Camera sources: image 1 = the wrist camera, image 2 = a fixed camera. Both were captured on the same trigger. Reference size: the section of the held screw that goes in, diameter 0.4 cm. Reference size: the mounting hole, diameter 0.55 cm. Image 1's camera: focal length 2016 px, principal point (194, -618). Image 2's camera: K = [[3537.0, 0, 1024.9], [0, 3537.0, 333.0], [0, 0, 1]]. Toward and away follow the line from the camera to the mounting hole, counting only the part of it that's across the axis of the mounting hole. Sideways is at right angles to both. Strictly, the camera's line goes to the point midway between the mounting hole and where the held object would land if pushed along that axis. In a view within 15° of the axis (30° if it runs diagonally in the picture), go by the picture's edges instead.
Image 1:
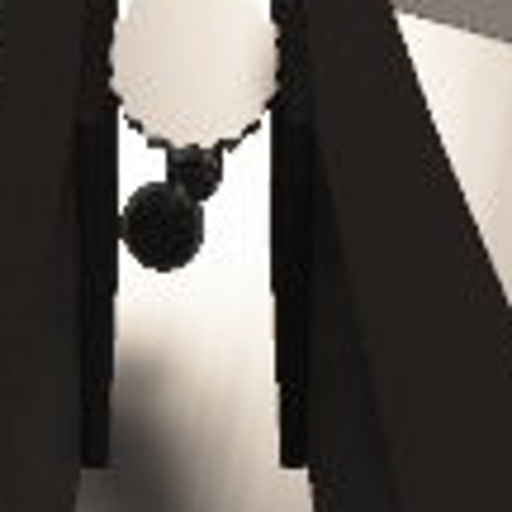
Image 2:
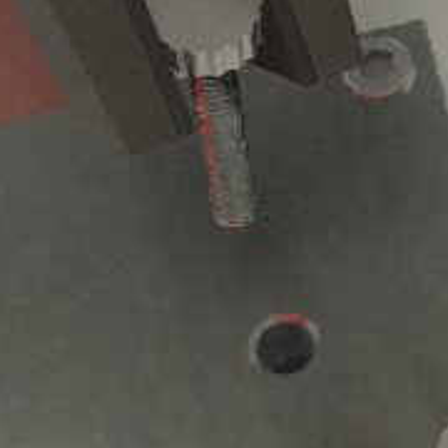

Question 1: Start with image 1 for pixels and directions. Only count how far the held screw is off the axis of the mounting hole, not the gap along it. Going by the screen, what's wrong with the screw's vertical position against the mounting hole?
It's low

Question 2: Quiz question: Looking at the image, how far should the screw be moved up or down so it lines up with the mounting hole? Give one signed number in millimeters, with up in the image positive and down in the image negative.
+1 mm

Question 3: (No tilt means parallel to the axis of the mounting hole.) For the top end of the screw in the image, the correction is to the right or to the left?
right

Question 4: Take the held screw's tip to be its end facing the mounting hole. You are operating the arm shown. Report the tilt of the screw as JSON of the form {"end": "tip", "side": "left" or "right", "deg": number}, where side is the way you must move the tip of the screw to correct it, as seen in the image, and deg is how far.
{"end": "tip", "side": "left", "deg": 7}

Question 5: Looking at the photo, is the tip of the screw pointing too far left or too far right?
It's pointing too far right.
